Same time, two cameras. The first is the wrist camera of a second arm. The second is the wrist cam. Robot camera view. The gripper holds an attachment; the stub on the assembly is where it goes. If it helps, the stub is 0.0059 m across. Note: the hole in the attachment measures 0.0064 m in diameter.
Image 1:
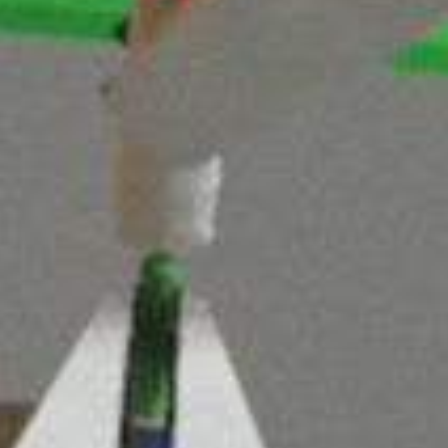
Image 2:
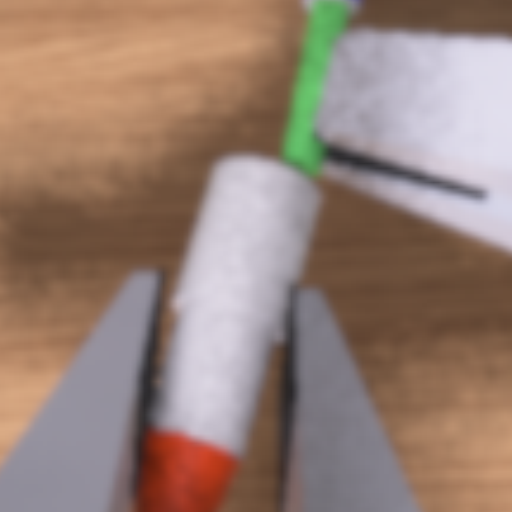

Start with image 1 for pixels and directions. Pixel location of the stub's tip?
[159, 262]
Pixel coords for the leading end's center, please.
[161, 229]
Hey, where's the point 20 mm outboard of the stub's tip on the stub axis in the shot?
[168, 148]
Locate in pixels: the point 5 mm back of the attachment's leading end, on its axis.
[163, 200]
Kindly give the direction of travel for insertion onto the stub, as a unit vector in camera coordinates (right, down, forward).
[-0.05, 0.89, 0.45]
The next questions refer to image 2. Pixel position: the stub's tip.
[300, 168]
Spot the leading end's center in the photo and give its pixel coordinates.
[267, 183]
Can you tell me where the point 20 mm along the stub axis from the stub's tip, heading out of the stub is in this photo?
[277, 294]
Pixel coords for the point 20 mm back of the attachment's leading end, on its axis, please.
[231, 308]
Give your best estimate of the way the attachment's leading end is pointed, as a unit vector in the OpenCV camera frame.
[0.30, -0.84, 0.45]
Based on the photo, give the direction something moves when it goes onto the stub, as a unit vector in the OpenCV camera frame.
[0.22, -0.85, 0.47]
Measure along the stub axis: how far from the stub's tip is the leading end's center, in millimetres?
3.4 mm
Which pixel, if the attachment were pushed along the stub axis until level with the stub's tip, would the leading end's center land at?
[271, 162]
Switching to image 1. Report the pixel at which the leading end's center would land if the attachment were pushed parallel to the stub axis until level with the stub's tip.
[159, 247]
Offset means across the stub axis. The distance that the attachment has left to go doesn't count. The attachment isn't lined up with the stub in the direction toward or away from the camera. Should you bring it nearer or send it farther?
Nearer
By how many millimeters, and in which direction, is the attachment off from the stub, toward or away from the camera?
4.5 mm away from the camera
